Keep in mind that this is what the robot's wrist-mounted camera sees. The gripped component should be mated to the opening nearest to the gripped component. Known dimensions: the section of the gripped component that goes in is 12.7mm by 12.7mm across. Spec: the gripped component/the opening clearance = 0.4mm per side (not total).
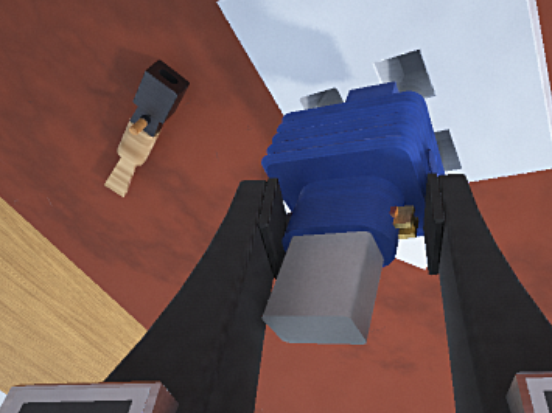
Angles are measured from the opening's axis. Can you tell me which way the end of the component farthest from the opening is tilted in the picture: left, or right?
Right
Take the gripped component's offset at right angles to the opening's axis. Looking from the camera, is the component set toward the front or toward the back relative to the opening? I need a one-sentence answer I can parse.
It is set toward the back.
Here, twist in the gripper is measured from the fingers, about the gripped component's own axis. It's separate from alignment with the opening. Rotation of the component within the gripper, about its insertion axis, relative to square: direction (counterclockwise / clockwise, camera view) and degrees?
counterclockwise, 17°
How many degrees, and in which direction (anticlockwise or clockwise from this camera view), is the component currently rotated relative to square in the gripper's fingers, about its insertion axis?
17°, anticlockwise
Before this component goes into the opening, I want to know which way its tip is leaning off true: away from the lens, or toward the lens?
Toward the lens
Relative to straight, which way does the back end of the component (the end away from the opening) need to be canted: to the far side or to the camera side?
Camera side
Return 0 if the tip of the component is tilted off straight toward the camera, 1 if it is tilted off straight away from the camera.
0
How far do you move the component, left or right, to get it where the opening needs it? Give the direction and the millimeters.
3.3 mm right
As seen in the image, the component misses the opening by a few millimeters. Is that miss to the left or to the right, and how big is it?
To the left, 3.3 mm
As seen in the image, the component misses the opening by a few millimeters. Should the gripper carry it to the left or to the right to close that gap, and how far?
To the right, 3.3 mm
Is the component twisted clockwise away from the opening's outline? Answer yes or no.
Yes
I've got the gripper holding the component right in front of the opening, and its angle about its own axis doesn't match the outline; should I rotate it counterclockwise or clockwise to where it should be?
Rotate it 6° counterclockwise.
